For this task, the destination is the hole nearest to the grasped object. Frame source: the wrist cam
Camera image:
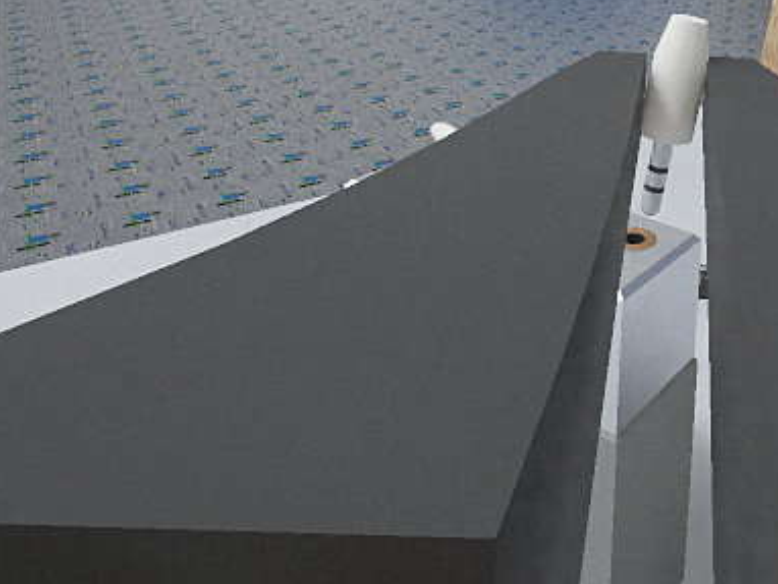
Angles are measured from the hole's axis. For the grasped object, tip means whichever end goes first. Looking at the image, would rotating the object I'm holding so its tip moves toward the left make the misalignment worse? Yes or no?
Yes

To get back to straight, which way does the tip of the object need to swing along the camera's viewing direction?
Away from the camera

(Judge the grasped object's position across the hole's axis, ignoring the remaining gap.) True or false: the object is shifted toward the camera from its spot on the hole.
True

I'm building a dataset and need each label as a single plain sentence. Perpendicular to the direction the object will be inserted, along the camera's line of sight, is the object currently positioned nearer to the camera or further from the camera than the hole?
It is positioned nearer to the camera.

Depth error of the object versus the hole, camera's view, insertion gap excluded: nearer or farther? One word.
nearer

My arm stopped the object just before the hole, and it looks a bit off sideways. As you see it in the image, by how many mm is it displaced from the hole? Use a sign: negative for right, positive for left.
-2.4 mm
